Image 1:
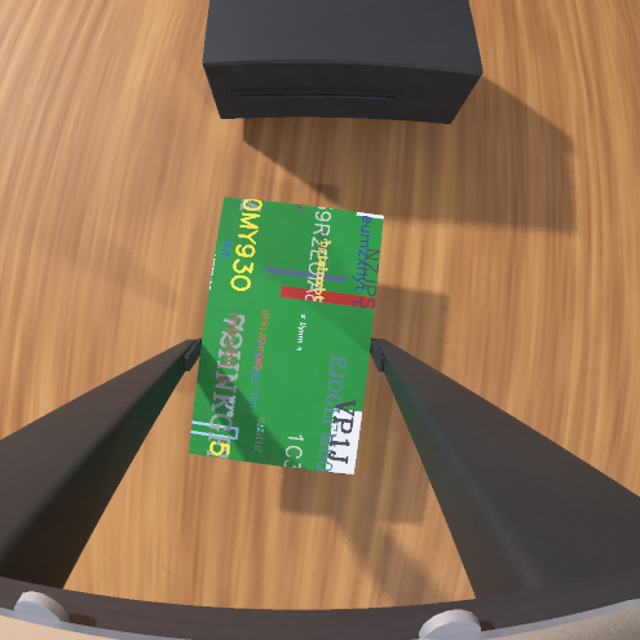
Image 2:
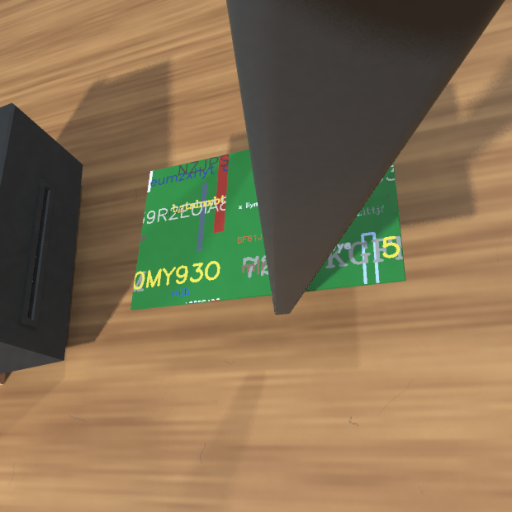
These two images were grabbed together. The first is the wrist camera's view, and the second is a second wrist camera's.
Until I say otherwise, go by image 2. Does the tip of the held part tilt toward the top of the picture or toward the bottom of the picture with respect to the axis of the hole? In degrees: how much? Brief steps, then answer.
Tip at (141, 236)
50 mm back along its center line: (277, 213)
If it were straight, that would be at (277, 198)
The difference has a component of 14.2 px toward the bottom of the picture
At about 3.22 px/mm, that's 14.2 / 3.22 = 4.4 mm
Its tail end leans asin(4.4 / 50) = 5° that way, so its tip points toward the top of the picture
So: 5° up
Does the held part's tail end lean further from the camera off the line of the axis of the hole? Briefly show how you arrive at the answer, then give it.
Tip at (141, 236)
50 mm back along its center line: (277, 213)
If it were straight, that would be at (277, 198)
The difference has a component of 2.8 px nearer to the camera
At about 0.63 px/mm, that's 2.8 / 0.63 = 4.4 mm
Its tail end leans asin(4.4 / 50) = 5° that way, so its tip points further from the camera
So: No
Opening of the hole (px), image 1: (317, 95)
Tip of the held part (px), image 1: (303, 205)
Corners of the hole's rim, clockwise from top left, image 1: (242, 95), (392, 97), (391, 99), (242, 97)
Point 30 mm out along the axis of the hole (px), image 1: (318, 170)
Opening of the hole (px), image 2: (39, 249)
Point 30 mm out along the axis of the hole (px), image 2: (108, 229)
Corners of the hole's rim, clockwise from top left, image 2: (45, 189), (49, 191), (32, 316), (29, 315)
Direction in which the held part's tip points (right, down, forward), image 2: [-0.94, 0.11, 0.32]
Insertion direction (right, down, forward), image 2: [-0.94, 0.21, 0.25]
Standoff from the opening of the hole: 41.7 mm
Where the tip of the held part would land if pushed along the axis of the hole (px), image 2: (43, 263)
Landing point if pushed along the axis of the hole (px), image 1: (303, 99)
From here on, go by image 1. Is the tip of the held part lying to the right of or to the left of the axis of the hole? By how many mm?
5.0 mm left
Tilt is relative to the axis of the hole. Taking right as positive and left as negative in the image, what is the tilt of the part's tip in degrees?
7°
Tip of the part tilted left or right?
Right
